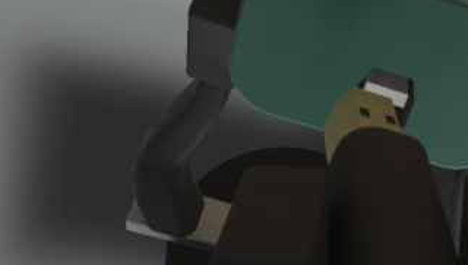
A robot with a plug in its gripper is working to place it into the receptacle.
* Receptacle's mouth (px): (385, 97)
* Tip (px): (361, 113)
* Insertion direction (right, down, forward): [0.00, -0.51, 0.86]
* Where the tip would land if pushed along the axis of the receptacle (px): (364, 83)
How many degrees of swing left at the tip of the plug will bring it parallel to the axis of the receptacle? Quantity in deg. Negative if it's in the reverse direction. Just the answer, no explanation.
-10
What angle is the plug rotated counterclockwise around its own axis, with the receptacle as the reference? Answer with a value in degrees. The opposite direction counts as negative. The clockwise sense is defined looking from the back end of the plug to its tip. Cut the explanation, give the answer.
-5
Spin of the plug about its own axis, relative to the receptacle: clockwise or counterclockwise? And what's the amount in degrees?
Clockwise, 5°
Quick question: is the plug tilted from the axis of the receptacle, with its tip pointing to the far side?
No
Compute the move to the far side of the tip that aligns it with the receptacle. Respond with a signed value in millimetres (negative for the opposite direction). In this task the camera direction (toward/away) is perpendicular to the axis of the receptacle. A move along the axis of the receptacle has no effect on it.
+1.9
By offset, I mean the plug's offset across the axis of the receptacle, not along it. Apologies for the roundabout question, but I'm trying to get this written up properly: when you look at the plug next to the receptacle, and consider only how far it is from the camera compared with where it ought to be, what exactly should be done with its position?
Move it farther from the camera
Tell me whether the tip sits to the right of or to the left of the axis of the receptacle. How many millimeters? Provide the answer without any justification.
Left, 3.1 mm
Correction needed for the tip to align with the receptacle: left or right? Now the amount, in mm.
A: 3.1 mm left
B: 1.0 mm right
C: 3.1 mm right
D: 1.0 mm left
C
